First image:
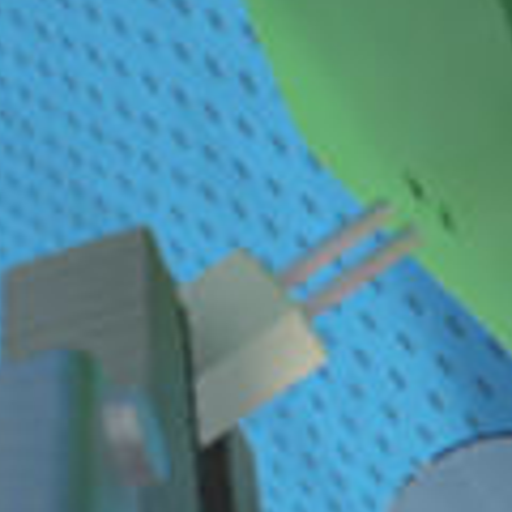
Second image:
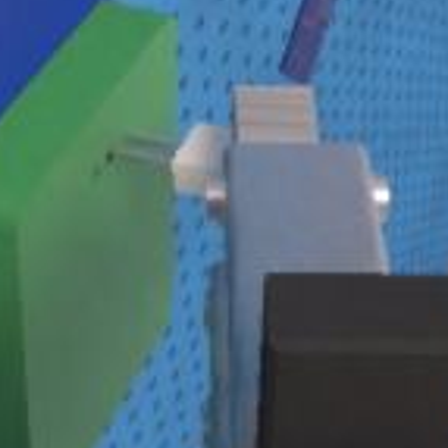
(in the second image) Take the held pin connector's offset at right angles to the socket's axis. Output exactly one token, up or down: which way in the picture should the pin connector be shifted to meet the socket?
down
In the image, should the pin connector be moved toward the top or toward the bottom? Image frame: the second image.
Bottom
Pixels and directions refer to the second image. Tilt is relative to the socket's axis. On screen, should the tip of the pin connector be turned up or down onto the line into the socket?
up
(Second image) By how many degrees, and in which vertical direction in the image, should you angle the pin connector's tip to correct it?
4° up
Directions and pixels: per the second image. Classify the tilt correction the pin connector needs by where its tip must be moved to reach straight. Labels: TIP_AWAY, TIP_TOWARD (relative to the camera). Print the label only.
TIP_TOWARD
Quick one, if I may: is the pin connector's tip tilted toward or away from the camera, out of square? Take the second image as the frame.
Away
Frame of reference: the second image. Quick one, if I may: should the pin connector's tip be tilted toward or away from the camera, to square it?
Toward
